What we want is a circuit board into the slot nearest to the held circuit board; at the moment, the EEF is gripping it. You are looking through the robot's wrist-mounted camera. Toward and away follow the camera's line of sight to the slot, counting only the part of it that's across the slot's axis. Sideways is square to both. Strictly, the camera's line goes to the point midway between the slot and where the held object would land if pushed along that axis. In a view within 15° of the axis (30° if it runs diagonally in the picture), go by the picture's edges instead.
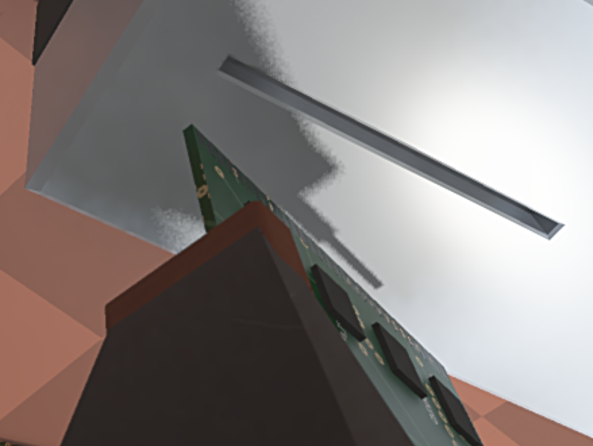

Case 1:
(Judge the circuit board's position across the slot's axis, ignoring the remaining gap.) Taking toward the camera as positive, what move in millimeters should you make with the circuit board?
3.5 mm

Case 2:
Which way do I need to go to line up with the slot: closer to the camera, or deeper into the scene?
Closer to the camera.

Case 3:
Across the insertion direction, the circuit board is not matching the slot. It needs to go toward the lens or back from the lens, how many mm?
Toward the lens, 3.5 mm.

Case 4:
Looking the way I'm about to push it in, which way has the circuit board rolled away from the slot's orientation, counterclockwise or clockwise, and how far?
Clockwise, 18°.

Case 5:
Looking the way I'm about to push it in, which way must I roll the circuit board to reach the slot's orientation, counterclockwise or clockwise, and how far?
Counterclockwise, 18°.

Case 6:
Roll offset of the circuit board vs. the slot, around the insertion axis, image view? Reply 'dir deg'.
cw 18

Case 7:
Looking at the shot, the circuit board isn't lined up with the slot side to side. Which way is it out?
Left

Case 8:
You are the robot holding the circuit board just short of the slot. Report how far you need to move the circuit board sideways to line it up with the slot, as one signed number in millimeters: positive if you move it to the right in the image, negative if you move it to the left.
+16.5 mm

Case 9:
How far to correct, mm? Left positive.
-16.5 mm
